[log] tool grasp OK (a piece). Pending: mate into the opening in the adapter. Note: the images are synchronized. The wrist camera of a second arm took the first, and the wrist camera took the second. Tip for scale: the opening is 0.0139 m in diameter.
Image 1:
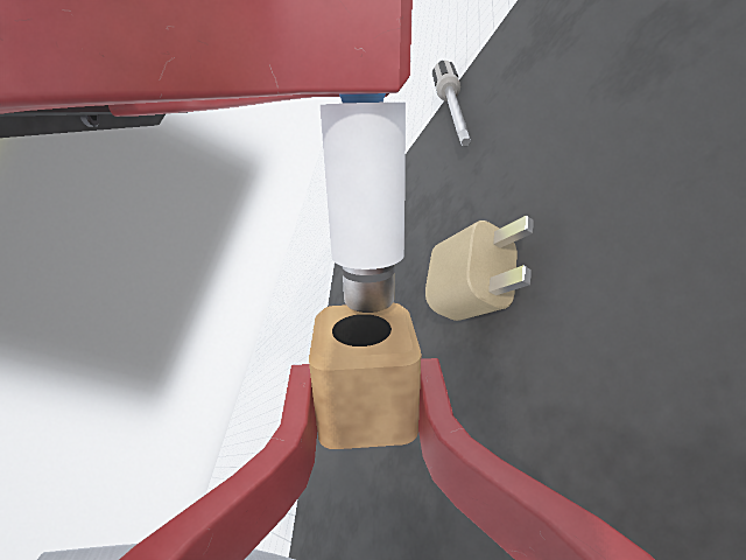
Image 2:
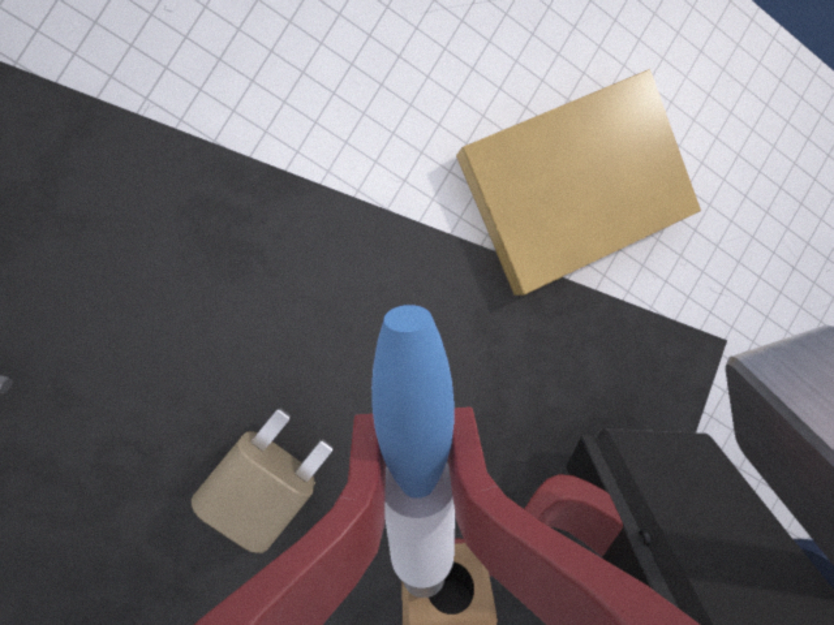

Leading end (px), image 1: x=369, y=300
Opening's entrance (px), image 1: x=361, y=329
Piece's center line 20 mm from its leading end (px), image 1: x=366, y=221
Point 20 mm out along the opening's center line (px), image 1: x=358, y=248
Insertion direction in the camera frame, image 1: [0.02, 0.91, 0.42]
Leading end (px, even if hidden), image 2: x=423, y=574
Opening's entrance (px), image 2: x=450, y=586
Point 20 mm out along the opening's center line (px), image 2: x=450, y=551
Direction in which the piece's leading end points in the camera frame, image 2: [0.04, 0.83, 0.55]
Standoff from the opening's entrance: 3.5 mm
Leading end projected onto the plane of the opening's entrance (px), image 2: x=424, y=580
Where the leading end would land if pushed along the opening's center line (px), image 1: x=369, y=312
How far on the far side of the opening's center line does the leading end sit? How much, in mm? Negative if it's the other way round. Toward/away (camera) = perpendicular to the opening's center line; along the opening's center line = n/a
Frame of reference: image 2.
1.7
